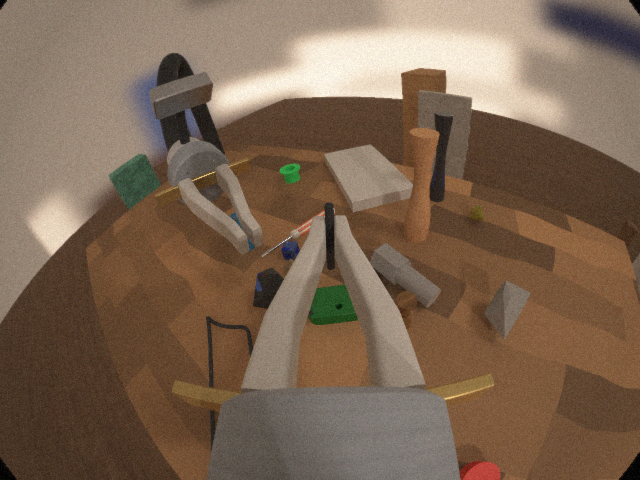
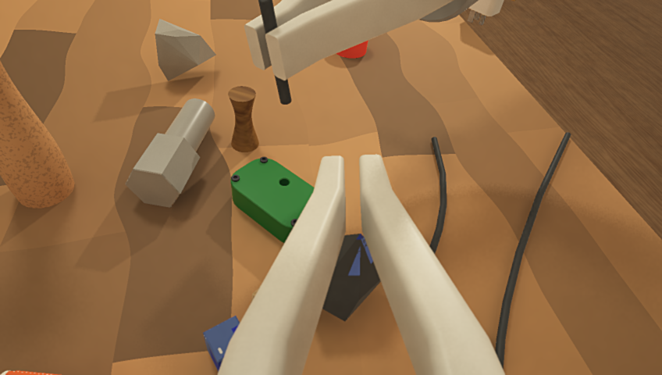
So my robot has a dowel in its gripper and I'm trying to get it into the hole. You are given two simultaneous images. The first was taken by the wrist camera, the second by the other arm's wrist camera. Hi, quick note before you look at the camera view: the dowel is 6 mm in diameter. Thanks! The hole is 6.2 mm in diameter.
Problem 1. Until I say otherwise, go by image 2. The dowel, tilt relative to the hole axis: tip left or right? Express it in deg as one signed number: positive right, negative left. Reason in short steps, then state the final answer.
Tip at (286, 101)
50 mm back along its center line: (266, 7)
If it were straight, that would be at (288, 5)
The difference has a component of 21.5 px left
At about 2.33 px/mm, that's 21.5 / 2.33 = 9.2 mm
Its top leans asin(9.2 / 50) = 11° that way, so its tip points right
Answer: 11
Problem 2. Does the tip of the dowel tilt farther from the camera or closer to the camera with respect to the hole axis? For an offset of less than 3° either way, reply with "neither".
neither
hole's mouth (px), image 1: (338, 306)
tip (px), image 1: (330, 267)
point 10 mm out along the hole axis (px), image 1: (337, 300)
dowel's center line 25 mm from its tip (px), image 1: (330, 241)
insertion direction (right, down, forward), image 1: [0.17, 0.73, 0.67]
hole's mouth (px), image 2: (284, 181)
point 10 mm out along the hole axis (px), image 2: (284, 170)
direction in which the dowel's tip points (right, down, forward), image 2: [0.09, 0.67, 0.74]
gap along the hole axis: 59.0 mm
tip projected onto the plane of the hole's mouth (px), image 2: (284, 181)
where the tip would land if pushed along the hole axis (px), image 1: (338, 305)
